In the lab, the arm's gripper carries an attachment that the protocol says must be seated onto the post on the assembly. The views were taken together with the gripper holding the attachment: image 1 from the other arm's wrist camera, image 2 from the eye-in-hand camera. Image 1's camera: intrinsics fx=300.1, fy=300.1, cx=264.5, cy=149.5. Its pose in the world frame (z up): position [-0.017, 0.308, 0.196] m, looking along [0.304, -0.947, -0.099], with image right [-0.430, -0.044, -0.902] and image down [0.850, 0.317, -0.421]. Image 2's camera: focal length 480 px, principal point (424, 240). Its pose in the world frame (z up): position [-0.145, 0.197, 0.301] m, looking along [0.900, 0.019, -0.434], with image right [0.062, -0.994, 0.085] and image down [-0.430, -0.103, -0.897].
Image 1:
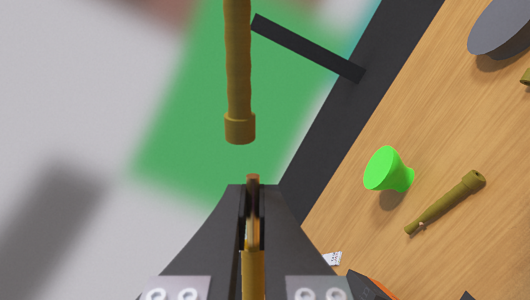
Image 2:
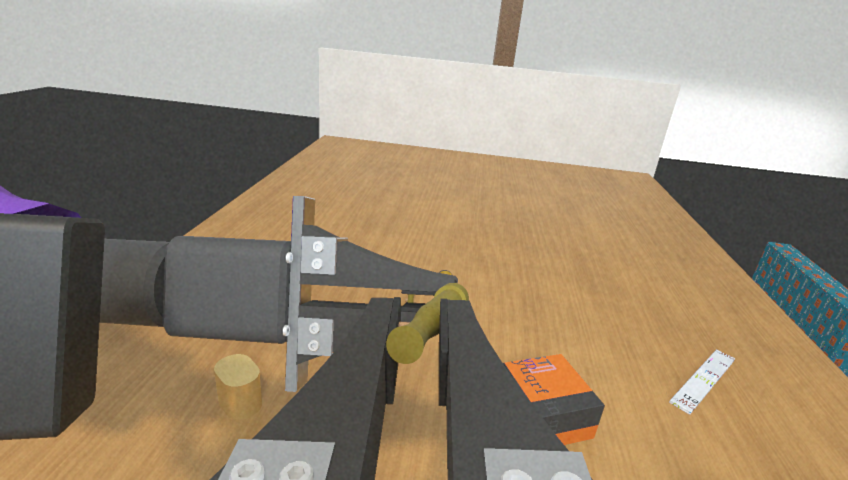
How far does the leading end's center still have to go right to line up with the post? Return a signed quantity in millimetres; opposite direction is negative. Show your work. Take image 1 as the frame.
Leading end at (240, 138), post at (252, 175)
Gap along the axis ≈ 17.3 mm
Pushed straight on, it lands at (240, 175)
Its miss has a component of 11.9 px left
Scale that way ≈ 2.25 px/mm
Offset = 11.9 / 2.25 = 5.3 mm
Answer: 5.3
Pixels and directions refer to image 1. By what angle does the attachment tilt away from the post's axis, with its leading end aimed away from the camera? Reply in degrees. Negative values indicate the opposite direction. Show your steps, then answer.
If it were straight, the attachment would be seen about 74° from end-on
It's seen about 64° from end-on
Its back end leans 74 - 64 = 10° toward the camera, so its leading end points away from the camera
Answer: 10
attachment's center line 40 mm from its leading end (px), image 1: (237, 39)
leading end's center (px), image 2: (453, 298)
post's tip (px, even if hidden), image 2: (451, 305)
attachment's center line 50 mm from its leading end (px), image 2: (431, 319)
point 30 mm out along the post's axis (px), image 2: (454, 316)
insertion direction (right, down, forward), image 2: [0.02, -0.01, 1.00]
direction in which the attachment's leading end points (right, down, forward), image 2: [0.19, -0.01, 0.98]
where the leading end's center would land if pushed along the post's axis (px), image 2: (451, 293)
